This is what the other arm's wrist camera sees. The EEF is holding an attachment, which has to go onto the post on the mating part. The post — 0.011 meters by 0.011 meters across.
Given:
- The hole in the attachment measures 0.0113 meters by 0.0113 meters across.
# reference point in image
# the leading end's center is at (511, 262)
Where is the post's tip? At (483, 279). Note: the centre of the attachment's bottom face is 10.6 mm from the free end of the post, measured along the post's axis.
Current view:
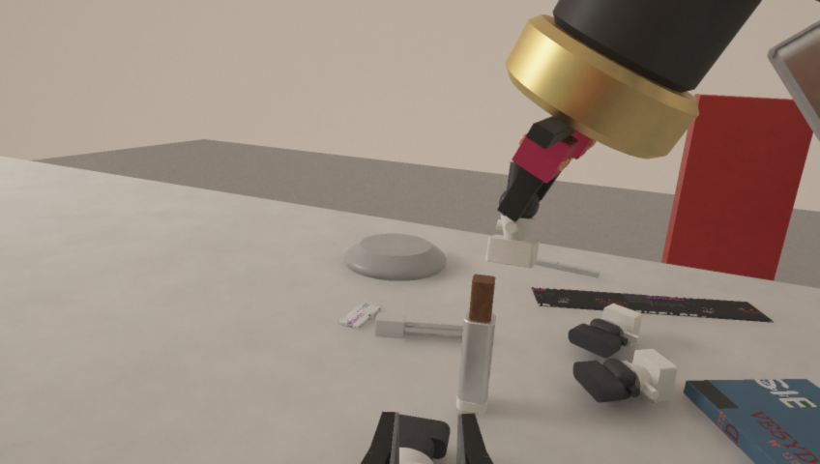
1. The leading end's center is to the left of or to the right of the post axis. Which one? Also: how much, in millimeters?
12.3 mm right
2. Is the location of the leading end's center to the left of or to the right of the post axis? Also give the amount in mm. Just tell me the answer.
12.3 mm right
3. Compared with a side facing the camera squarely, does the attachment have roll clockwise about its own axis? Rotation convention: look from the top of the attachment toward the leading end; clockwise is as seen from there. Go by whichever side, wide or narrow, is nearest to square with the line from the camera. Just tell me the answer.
Yes
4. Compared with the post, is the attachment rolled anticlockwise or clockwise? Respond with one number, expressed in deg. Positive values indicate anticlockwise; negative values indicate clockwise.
-9
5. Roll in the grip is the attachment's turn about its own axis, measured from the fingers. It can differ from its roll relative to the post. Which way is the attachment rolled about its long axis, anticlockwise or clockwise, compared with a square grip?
Anticlockwise
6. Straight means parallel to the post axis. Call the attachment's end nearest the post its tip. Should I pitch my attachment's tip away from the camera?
Yes.
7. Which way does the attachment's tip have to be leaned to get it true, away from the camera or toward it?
Away
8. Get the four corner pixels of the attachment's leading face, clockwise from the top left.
(484, 260), (493, 256), (536, 263), (531, 268)
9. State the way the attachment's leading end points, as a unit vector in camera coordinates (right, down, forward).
[-0.12, 0.99, 0.10]
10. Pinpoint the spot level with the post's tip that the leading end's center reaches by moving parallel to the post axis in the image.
(509, 282)
